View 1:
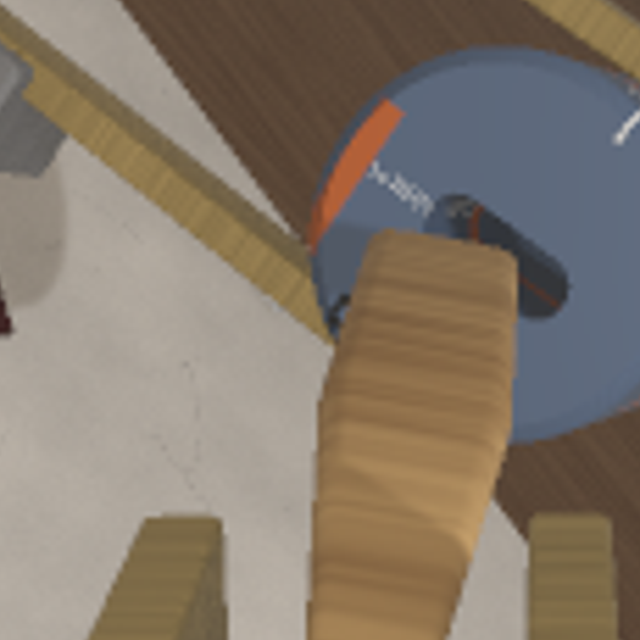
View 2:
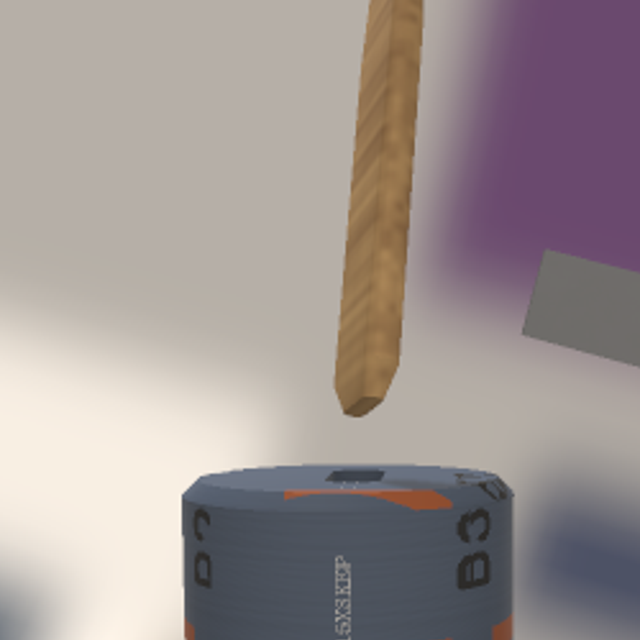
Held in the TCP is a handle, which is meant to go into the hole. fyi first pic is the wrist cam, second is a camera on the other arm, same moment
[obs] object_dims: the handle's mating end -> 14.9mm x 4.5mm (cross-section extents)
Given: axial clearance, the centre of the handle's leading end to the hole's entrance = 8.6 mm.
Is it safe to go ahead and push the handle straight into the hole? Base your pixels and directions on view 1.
No. Swing the handle's rear end 14.6° toward the top of the picture and 13.9° away from the viewer, pivoting on its leading end. Roll it 22.8° clockwise, as seen from its rear end. Move the handle 2.8 mm toward the viewer. Then guide it straight in.
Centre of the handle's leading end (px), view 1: (444, 251)
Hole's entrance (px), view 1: (495, 256)
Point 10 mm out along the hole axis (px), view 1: (467, 257)
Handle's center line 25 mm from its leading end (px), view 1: (431, 323)
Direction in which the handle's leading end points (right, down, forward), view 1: [0.00, -0.23, 0.97]
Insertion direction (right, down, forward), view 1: [0.24, 0.01, 0.97]
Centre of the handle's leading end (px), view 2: (362, 407)
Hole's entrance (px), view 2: (356, 475)
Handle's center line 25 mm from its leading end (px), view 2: (377, 220)
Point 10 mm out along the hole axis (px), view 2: (355, 395)
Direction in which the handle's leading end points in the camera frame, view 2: [-0.06, 0.97, -0.24]
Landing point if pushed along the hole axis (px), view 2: (363, 477)
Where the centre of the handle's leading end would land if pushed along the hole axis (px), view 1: (469, 250)
